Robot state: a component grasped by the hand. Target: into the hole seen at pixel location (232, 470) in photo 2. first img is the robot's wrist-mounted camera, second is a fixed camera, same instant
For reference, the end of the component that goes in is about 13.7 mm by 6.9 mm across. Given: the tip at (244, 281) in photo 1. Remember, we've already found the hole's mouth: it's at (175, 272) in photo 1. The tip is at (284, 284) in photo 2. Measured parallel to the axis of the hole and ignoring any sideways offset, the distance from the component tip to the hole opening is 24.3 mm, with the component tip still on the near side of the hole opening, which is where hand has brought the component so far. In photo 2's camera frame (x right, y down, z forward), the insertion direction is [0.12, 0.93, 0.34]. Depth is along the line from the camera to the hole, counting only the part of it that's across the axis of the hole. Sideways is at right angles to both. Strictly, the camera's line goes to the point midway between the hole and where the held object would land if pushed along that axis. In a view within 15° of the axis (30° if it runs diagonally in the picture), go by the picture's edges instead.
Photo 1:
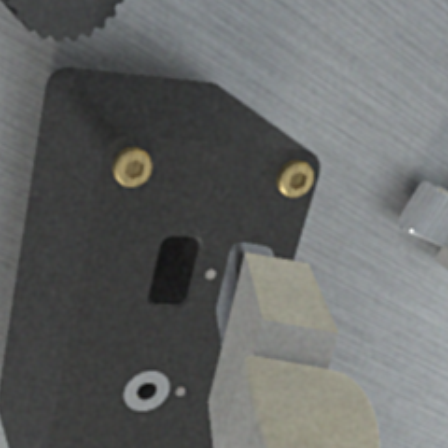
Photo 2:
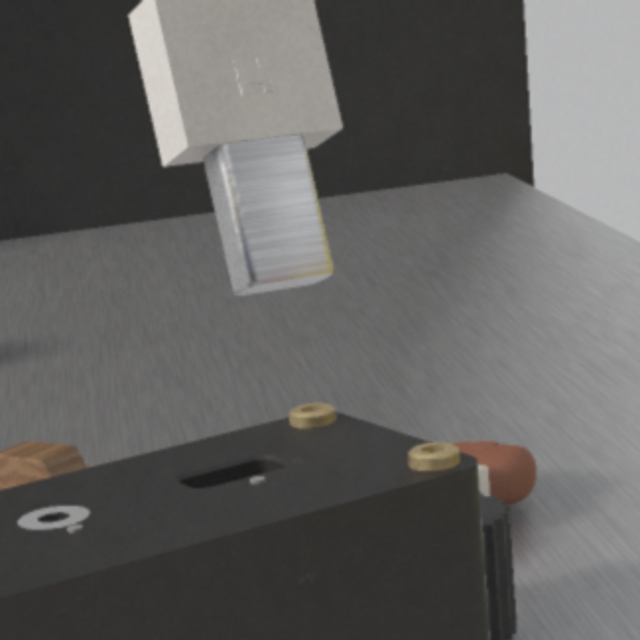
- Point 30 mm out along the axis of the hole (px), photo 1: (239, 358)
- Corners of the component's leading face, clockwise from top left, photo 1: (232, 241), (273, 248), (254, 320), (215, 313)
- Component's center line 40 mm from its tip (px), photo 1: (275, 412)
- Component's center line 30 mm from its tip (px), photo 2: (236, 72)
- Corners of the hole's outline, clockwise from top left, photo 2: (173, 477), (264, 453), (292, 464), (198, 489)
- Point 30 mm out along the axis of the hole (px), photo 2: (207, 258)
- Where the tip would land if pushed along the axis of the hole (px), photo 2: (302, 453)
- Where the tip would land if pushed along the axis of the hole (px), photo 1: (189, 219)

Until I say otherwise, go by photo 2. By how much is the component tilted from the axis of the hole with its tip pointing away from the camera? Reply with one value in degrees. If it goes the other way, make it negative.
-19.4

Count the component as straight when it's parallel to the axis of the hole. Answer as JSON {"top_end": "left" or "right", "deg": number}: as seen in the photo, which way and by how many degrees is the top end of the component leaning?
{"top_end": "left", "deg": 6.5}

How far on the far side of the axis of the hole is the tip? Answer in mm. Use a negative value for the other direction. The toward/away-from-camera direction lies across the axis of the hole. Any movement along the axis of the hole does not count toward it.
5

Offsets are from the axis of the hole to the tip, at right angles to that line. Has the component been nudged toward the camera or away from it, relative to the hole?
Away from it

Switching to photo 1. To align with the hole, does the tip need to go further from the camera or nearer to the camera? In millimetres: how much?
Further, 7 mm

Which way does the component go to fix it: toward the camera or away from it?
Away from the camera, 7 mm.

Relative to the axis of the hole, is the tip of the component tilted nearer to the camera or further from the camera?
Further
